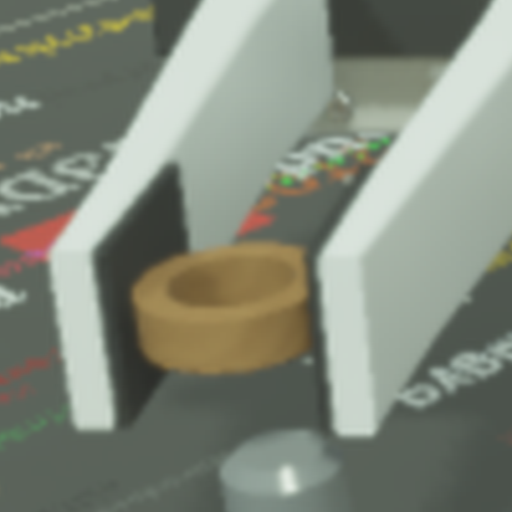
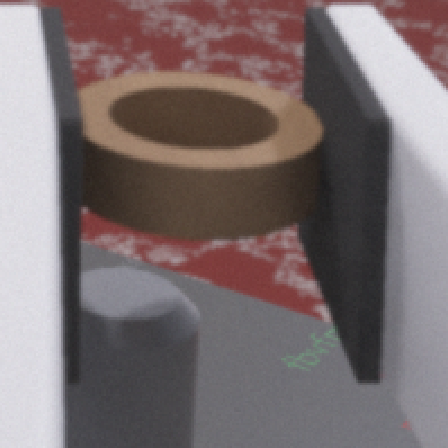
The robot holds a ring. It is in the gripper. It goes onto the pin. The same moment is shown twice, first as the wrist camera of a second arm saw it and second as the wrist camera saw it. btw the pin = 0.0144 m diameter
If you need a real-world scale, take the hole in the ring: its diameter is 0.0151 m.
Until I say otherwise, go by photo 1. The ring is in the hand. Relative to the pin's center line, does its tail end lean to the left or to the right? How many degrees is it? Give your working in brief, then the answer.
Lower end at [239, 332]
10 mm back along its center line: [227, 255]
If it were straight, that would be at [227, 255]
The difference has a component of 0.0 px to the left
At about 8.83 px/mm, that's 0.0 / 8.83 = 0.0 mm
Its tail end leans asin(0.0 / 10) = 0° that way
Answer: 0°
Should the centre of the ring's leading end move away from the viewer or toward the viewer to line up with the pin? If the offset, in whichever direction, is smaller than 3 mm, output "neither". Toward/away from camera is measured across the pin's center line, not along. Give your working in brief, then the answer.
Photo 1: lower end at [239, 332], pin at [280, 449]
Photo 2: lower end at [189, 188], pin at [123, 292]
Let g be the gap along the axis, d the offset away from photo 1's camera, and s the offset to the right in photo 1
s ≈ -2.7 mm
In photo 1 it looks 14.4 mm out along the axis: 0.89 g + 0.45 d = 14.4
In photo 2 it looks 9.4 mm out along the axis: 0.9 g - 0.39 d - 0.19 s = 9.4
Solving: g = 12.8 mm, d = 6.7 mm
Answer: Toward
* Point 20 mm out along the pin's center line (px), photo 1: [258, 296]
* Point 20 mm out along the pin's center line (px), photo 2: [134, 87]
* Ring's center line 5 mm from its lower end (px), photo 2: [192, 134]
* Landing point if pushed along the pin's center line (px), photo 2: [181, 321]
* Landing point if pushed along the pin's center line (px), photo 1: [253, 428]
